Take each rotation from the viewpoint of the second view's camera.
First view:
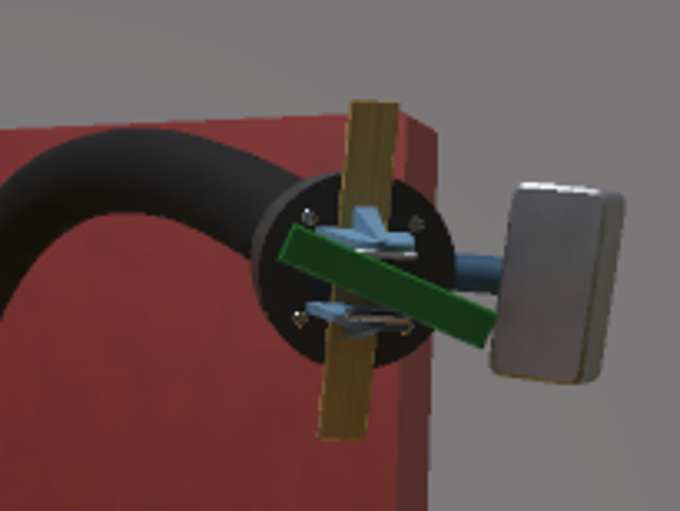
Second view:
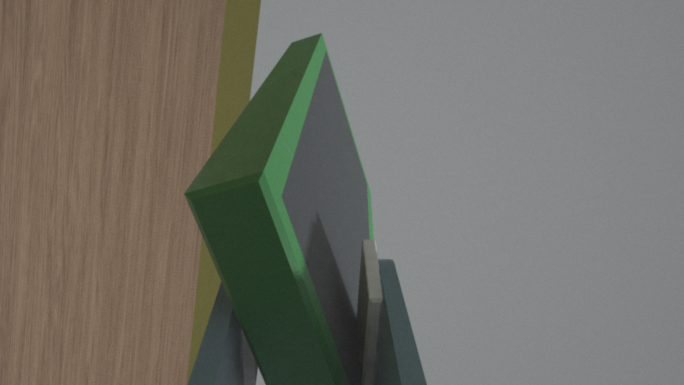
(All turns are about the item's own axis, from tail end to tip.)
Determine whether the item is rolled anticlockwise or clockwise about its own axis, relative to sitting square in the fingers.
anticlockwise
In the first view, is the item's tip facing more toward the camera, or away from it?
toward
